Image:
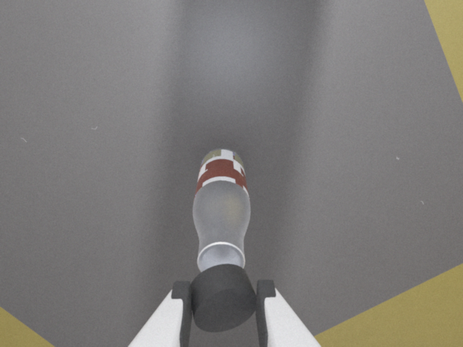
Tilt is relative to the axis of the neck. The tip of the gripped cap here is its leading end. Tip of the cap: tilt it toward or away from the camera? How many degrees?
Away, 8°
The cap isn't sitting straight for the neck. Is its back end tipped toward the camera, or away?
Away
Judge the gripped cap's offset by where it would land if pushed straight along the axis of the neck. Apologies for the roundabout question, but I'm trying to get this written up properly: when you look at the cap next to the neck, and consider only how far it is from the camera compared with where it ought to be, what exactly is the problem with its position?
It's too far from the camera
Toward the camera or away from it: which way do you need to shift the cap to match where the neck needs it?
Toward
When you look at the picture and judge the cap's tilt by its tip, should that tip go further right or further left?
The tip should go further right.
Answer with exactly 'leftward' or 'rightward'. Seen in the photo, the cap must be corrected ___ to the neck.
rightward
